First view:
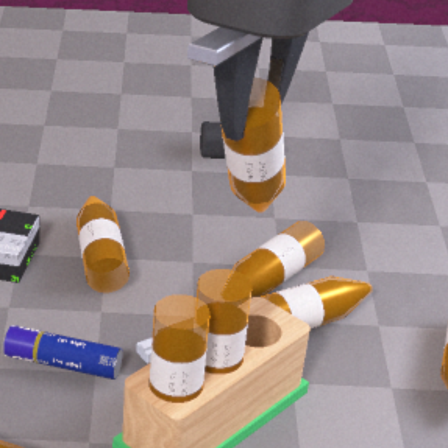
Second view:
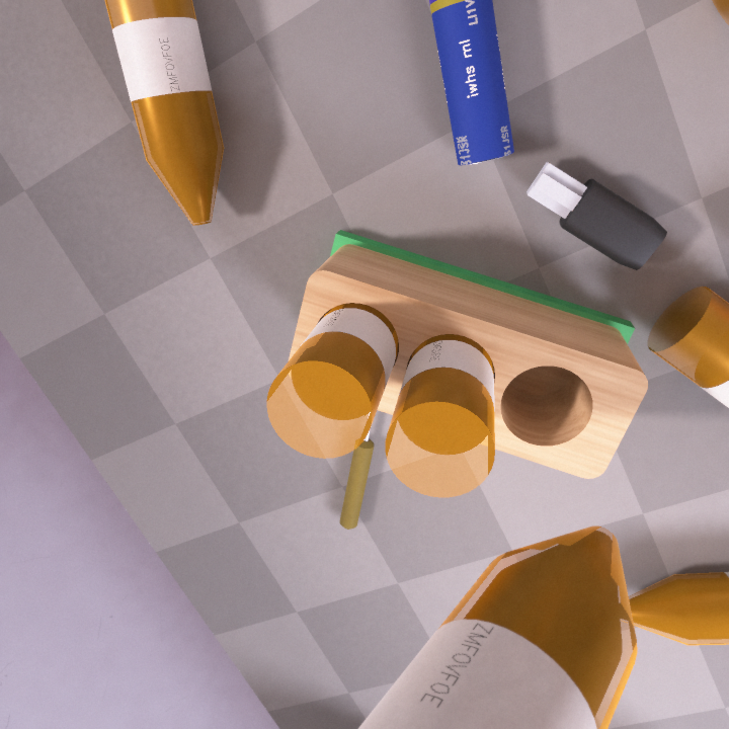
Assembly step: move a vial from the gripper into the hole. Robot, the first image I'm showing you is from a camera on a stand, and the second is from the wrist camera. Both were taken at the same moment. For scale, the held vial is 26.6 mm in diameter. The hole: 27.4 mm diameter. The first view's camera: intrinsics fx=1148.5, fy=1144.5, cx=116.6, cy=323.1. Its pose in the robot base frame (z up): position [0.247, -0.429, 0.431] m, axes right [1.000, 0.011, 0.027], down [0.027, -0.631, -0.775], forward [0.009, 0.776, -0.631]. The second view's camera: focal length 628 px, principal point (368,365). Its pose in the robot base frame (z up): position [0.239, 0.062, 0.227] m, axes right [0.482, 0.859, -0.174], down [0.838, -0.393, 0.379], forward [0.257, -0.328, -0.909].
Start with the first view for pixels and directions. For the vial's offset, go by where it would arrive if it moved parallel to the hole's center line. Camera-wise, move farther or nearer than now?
Nearer

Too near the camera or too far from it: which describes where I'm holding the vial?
Too far from it.

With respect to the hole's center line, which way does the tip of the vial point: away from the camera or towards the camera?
Away

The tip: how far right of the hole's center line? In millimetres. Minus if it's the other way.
-6

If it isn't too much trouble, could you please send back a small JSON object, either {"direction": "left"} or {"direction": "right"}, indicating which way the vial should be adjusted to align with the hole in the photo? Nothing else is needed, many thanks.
{"direction": "right"}

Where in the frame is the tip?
(260,206)

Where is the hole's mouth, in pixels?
(255,330)

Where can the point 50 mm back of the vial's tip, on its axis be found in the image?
(254,148)

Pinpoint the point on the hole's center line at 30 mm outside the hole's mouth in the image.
(261,285)

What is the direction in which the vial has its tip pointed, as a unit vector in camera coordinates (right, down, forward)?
[0.17, 0.44, 0.88]

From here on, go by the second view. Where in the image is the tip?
(600,540)

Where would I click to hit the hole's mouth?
(546,407)

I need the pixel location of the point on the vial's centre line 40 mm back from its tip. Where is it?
(512,688)

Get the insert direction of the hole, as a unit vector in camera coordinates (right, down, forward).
[0.17, -0.38, 0.91]

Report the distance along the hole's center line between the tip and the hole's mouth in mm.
74 mm

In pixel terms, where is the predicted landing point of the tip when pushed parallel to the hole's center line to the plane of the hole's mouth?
(560,385)

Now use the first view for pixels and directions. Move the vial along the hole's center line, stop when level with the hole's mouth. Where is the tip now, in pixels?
(245,322)
